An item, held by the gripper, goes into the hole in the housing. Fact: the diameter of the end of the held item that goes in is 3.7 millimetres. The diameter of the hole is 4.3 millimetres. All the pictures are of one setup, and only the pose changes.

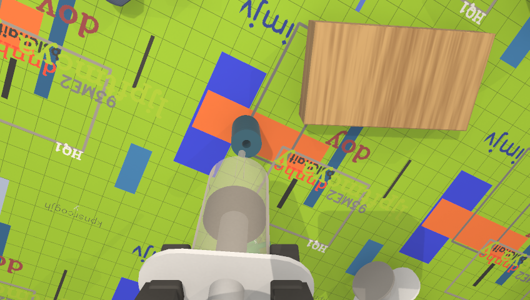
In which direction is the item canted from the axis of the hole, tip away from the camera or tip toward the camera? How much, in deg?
7° toward
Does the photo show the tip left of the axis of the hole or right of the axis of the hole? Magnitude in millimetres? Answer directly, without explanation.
2.2 mm left
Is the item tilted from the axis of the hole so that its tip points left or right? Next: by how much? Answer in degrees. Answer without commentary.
4° right

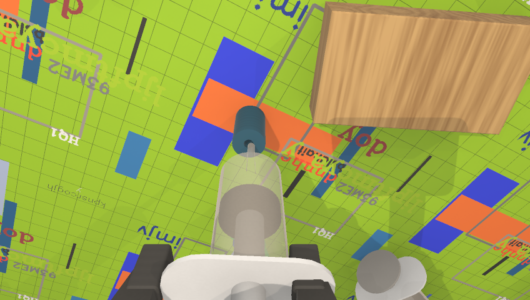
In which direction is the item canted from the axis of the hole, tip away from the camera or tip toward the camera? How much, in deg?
0°
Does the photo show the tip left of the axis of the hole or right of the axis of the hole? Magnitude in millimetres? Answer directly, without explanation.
1.2 mm right
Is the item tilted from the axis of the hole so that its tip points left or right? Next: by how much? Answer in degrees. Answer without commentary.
1° left
